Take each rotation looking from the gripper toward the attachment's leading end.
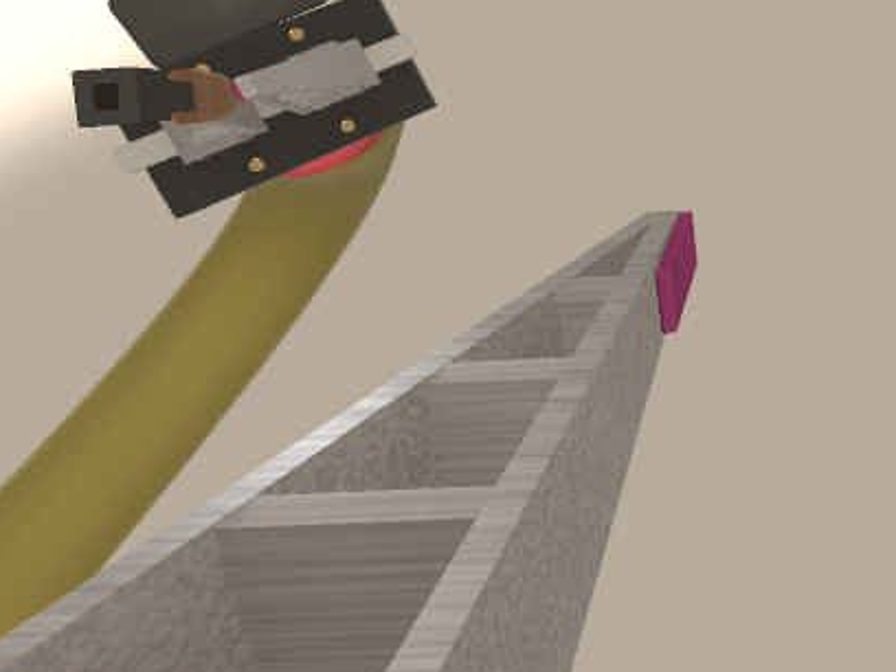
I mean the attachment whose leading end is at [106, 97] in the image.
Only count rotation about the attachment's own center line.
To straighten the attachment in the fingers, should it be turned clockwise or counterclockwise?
Clockwise
